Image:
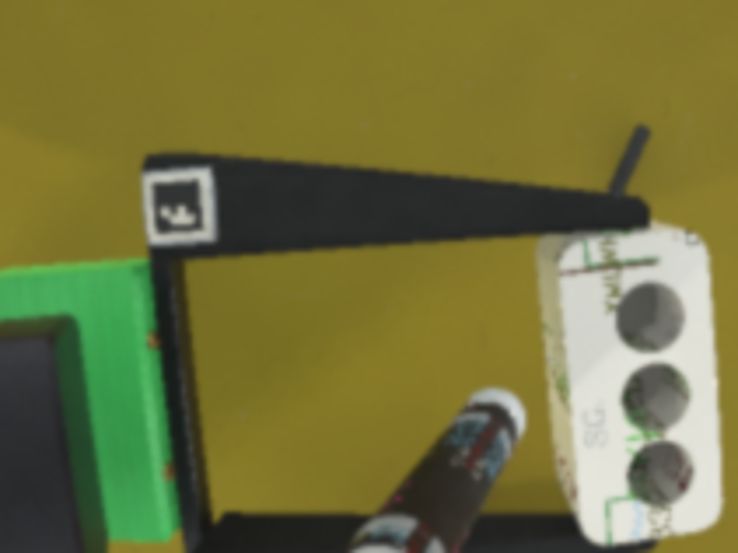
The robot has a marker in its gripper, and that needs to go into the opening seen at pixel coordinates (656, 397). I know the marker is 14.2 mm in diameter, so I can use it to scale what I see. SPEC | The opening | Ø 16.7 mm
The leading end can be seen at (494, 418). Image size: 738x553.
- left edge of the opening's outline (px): (621, 398)
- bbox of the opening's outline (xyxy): [621, 362, 690, 432]
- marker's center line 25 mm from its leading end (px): (474, 448)
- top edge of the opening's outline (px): (657, 362)
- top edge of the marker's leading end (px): (494, 392)
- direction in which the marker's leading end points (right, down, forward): [0.24, -0.13, 0.96]
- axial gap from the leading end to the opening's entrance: 1.6 mm
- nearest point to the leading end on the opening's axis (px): (657, 399)
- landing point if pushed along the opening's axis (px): (493, 416)
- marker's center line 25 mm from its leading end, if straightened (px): (504, 448)
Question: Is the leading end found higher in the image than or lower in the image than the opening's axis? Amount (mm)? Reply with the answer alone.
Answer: 3.9 mm lower
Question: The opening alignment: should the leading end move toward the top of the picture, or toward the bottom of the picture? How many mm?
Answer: 3.9 mm up
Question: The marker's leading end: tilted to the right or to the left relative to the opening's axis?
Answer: right
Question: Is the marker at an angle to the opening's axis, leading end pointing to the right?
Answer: yes
